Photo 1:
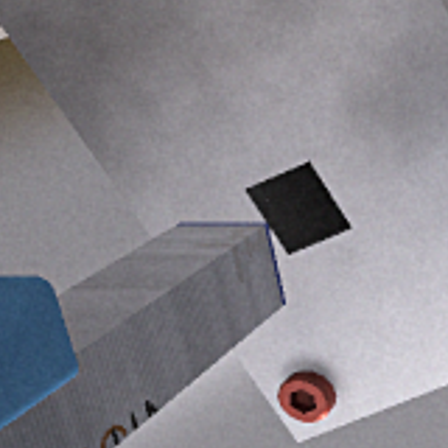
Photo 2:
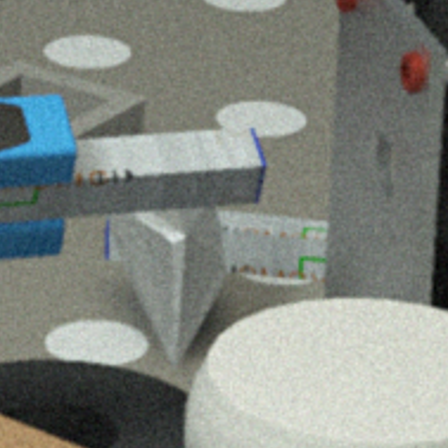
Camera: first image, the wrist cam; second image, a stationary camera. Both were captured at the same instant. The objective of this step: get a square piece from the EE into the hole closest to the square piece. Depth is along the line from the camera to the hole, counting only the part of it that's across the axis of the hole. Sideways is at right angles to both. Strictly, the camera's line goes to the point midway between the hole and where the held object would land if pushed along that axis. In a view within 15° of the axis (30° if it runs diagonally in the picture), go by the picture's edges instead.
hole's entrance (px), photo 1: (298, 209)
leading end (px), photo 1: (233, 263)
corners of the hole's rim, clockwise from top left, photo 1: (244, 189), (309, 161), (352, 228), (288, 255)
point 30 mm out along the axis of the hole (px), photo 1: (144, 316)
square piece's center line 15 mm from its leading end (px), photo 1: (142, 328)
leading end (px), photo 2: (256, 165)
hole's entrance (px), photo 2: (385, 165)
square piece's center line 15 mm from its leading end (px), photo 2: (166, 171)
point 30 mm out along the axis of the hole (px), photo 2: (206, 179)
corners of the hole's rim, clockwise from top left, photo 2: (378, 129), (395, 151), (392, 202), (375, 180)
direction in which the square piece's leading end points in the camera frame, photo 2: [0.96, -0.07, 0.26]
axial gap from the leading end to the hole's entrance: 2.06 cm
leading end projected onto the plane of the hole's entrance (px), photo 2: (378, 156)
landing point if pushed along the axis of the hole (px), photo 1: (327, 197)
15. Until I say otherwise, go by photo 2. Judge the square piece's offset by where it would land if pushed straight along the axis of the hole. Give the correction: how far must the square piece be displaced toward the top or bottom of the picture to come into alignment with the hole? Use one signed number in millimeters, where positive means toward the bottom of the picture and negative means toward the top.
+1.7 mm
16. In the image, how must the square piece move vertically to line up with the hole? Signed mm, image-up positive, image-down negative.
-1.7 mm
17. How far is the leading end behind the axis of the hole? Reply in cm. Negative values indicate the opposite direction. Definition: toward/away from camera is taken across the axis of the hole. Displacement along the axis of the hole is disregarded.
0.35
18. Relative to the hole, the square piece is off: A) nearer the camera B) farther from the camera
B
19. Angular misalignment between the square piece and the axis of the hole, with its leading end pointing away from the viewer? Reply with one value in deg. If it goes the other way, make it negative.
0
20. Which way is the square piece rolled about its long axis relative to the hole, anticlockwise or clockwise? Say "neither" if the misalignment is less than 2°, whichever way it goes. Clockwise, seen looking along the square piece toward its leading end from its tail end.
clockwise
